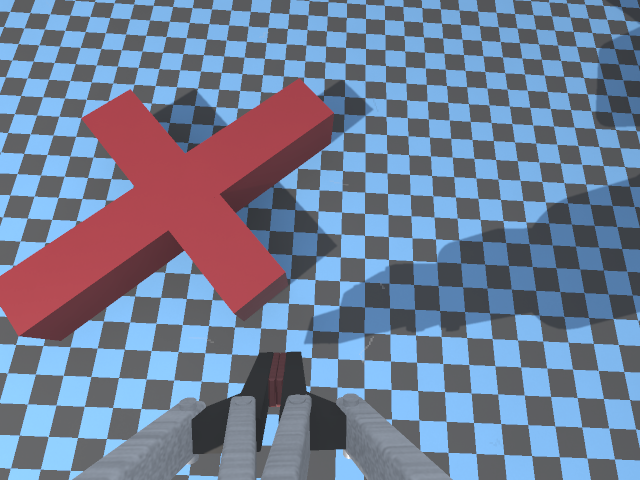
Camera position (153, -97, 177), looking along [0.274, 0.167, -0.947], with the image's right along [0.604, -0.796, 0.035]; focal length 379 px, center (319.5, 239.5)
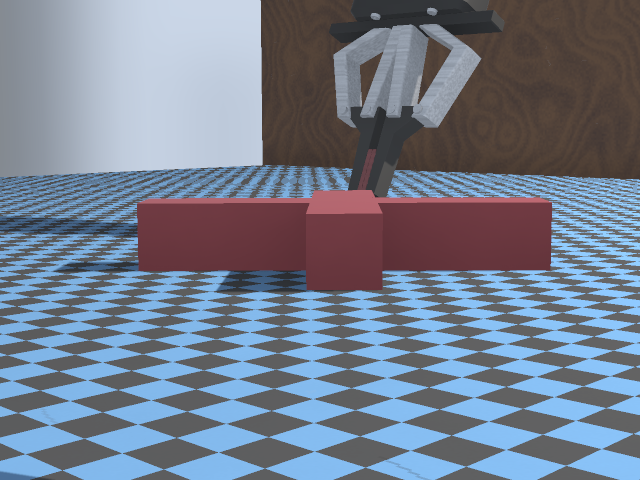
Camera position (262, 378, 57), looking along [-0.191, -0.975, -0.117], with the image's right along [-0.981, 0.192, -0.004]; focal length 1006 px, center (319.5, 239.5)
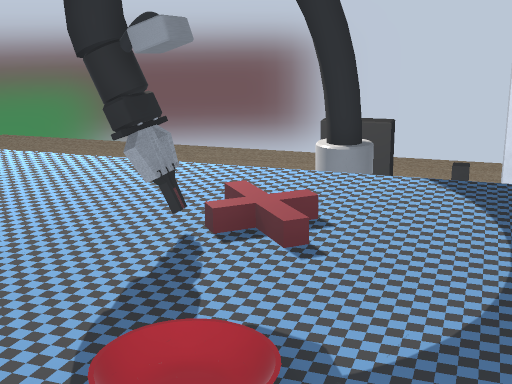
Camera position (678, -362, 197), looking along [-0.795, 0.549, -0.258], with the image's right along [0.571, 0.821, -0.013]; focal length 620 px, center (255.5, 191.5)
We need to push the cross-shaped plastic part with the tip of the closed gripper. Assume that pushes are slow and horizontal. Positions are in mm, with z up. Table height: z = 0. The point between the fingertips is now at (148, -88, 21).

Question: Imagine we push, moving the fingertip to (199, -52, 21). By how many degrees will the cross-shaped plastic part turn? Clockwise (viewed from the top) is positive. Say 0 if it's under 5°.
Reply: -23
